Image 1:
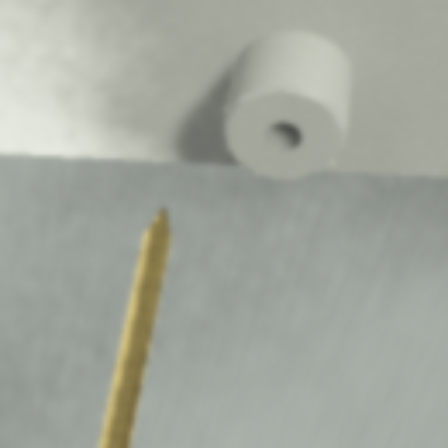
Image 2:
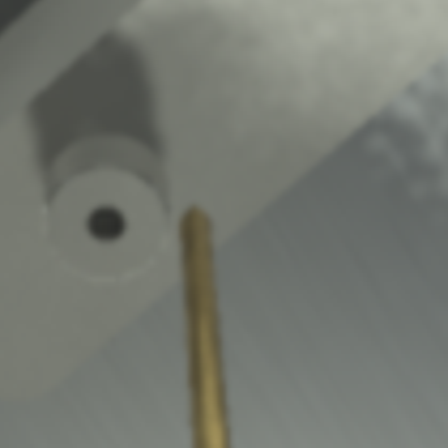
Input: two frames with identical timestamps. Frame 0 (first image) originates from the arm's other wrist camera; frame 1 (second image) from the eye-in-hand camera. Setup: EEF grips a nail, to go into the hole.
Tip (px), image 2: (193, 206)
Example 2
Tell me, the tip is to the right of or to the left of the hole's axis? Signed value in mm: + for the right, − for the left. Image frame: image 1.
-9.1
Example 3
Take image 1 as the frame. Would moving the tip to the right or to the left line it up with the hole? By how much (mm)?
Right, 9.1 mm
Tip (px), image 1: (164, 208)
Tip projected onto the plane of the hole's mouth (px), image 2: (190, 161)
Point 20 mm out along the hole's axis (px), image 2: (104, 318)
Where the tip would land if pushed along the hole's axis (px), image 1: (181, 125)
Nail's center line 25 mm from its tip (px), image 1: (118, 428)
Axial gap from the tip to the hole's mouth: 10.8 mm
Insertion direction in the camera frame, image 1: [0.20, -0.80, 0.56]
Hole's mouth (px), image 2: (106, 224)
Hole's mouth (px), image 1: (283, 136)
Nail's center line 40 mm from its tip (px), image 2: (210, 429)
